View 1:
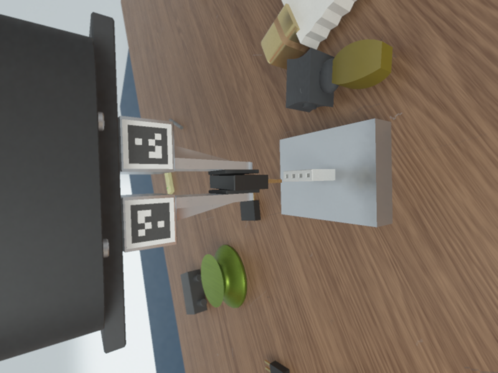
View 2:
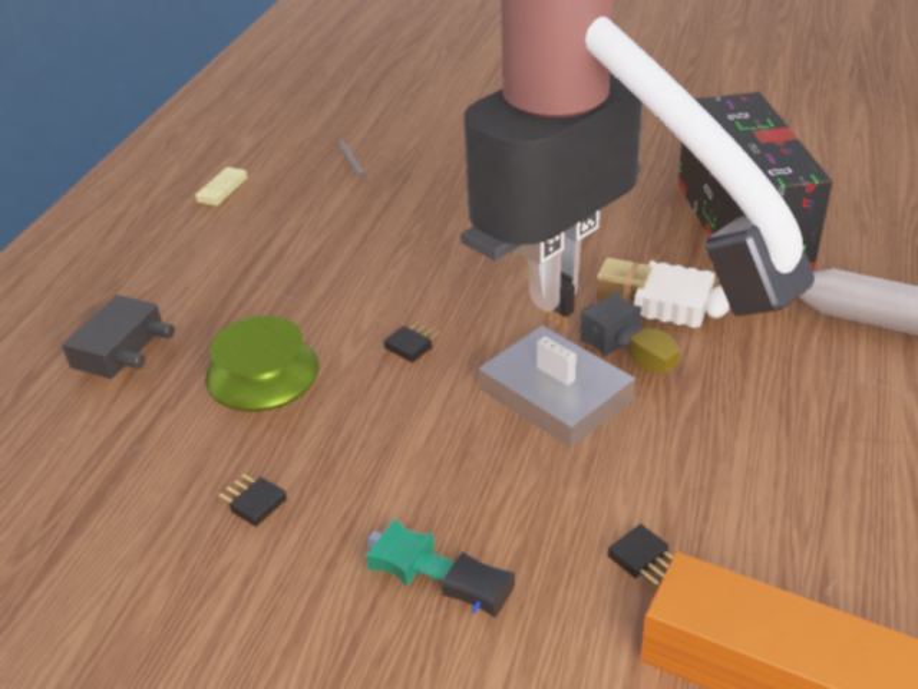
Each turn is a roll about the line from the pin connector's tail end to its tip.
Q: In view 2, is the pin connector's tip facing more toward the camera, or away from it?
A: away
